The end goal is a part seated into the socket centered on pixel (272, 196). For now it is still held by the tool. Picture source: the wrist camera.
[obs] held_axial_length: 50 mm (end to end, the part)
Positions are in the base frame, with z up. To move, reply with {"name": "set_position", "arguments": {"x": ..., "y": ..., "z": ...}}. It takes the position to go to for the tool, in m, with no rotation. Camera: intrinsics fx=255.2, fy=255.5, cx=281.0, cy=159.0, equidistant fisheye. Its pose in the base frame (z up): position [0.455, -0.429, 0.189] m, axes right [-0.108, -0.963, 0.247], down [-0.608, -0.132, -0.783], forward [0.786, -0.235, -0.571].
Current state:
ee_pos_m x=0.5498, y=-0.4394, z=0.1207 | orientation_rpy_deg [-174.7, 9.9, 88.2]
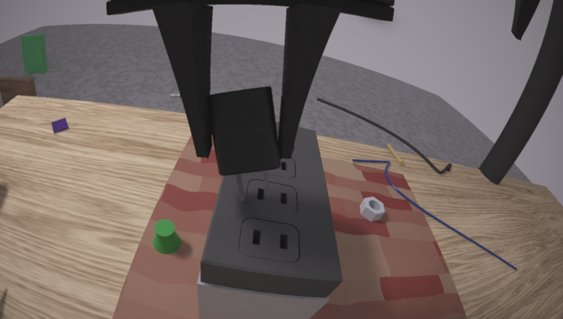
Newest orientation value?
[-174.7, 9.9, 88.2]
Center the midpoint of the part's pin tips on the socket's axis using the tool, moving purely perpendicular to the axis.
{"name": "set_position", "arguments": {"x": 0.5595, "y": -0.4504, "z": 0.1207}}
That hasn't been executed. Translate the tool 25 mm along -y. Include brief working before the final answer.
Now at x=0.5498, y=-0.4394, z=0.1207
Move by x=0.0000, y=-0.0250, z=0.0000
x: 0.5498 + 0.0000 = 0.5498
y: -0.4394 - 0.0250 = -0.4644
z: 0.1207 + 0.0000 = 0.1207
So: {"name": "set_position", "arguments": {"x": 0.5498, "y": -0.4644, "z": 0.1207}}
